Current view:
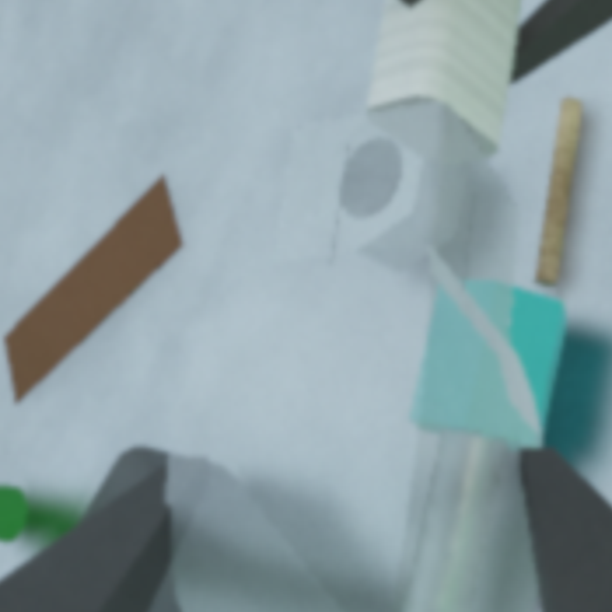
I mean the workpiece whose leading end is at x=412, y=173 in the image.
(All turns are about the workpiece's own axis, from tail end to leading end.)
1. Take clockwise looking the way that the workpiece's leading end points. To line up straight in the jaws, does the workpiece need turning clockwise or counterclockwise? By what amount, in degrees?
clockwise, 22 degrees
